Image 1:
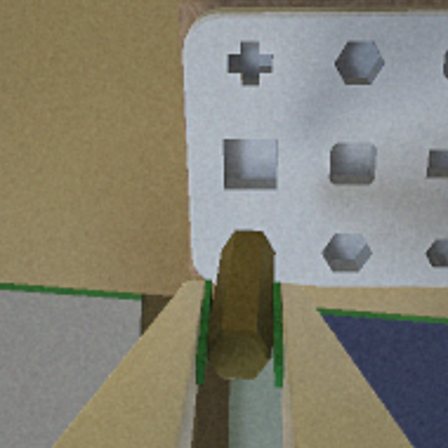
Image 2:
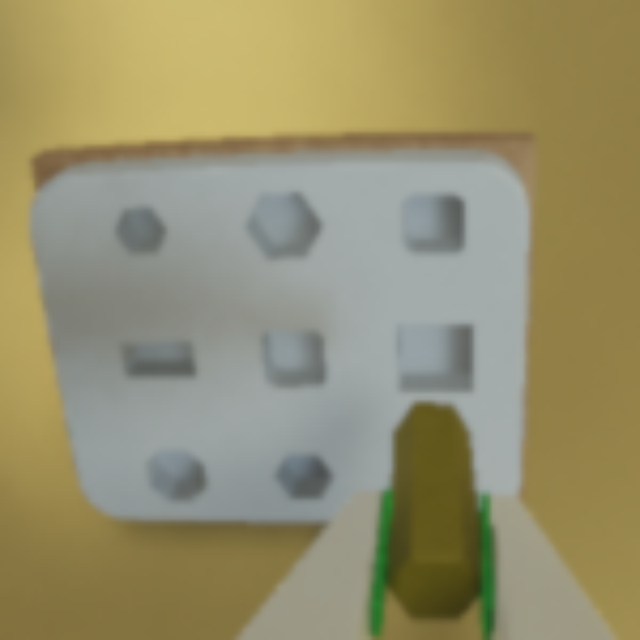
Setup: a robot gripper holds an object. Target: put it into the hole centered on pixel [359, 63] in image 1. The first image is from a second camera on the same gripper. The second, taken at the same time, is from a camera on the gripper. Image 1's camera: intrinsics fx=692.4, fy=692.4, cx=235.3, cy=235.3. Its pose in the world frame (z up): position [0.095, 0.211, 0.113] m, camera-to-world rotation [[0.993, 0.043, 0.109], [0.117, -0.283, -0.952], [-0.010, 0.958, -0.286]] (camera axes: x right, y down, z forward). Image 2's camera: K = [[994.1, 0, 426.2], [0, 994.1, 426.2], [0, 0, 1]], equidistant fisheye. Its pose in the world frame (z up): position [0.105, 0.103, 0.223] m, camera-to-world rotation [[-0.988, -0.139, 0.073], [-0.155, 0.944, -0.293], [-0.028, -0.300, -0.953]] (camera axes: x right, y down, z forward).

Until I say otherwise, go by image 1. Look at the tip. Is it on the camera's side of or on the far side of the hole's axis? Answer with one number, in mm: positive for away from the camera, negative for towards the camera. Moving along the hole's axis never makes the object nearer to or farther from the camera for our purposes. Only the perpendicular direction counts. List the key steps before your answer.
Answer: Image 1: tip at [248, 249], hole at [359, 63]
Image 2: tip at [432, 429], hole at [304, 476]
Let g be the gap along the axis, d the offset away from image 1's camera, and s the offset to the right in image 1
s ≈ -35.4 mm
In image 1 it looks 22.1 mm out along the axis: 0.25 g + 0.9 d + 0.36 s = 22.1
In image 2 it looks -12.3 mm out along the axis: 0.55 g - 0.73 d + 0.4 s = -12.3
Solving: g = 40.0 mm, d = 27.6 mm
Answer: 27.6
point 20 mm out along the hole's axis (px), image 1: [371, 81]
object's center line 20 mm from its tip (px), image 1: [244, 294]
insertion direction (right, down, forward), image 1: [0.03, -0.44, 0.90]
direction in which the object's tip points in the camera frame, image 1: [0.06, -0.45, 0.89]
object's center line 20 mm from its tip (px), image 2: [434, 497]
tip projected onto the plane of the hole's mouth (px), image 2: [436, 329]
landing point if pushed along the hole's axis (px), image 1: [250, 185]
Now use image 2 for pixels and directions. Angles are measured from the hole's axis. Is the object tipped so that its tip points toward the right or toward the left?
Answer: Its tip points toward the left.
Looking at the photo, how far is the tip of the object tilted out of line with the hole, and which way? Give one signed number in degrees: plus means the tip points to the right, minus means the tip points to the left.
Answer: -2°
